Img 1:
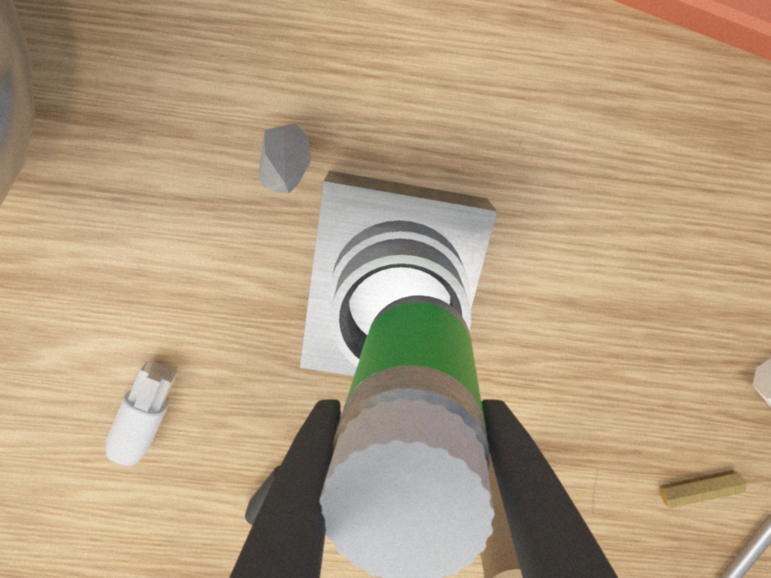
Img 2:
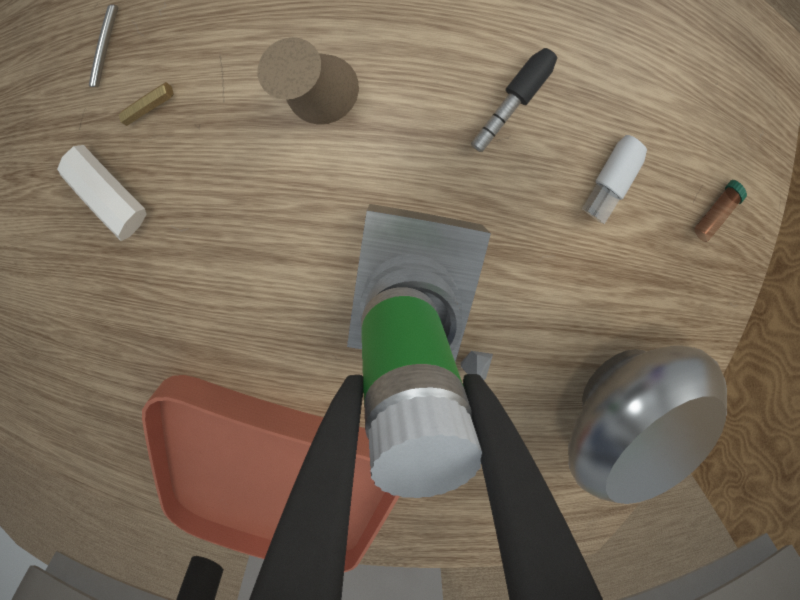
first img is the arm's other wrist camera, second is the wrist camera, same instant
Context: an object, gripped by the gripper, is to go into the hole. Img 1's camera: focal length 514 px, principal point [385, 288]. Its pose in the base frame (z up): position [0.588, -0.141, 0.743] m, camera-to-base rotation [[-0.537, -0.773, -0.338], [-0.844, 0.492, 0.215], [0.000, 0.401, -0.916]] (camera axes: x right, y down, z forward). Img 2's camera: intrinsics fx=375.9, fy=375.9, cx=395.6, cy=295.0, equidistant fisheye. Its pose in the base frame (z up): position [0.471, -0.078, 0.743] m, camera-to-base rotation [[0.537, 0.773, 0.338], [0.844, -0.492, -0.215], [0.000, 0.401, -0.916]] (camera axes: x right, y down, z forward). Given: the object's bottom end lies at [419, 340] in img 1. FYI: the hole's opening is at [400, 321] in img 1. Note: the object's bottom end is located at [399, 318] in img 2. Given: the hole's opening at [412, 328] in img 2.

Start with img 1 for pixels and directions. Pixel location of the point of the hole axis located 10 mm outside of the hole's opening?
[401, 339]
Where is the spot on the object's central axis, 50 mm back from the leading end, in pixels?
[410, 451]
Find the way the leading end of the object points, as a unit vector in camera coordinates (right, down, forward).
[0.09, -0.31, 0.95]
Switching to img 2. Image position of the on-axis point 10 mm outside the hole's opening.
[413, 341]
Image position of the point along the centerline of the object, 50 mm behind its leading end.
[418, 420]
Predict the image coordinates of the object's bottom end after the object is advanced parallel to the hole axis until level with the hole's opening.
[399, 316]
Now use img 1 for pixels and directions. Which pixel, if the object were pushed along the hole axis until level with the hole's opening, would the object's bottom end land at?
[418, 337]
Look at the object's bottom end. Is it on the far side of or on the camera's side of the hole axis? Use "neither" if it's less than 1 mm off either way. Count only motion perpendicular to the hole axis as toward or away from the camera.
far side
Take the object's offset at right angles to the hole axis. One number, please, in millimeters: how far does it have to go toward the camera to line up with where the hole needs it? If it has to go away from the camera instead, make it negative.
+6 mm
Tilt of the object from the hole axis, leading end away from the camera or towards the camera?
away
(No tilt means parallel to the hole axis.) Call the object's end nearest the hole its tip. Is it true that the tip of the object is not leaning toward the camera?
Yes
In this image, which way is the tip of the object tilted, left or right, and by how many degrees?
Right, 4.8 degrees
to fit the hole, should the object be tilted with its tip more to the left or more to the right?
left
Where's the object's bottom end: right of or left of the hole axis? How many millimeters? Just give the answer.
right, 5 mm
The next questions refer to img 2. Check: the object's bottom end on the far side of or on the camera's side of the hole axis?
camera's side
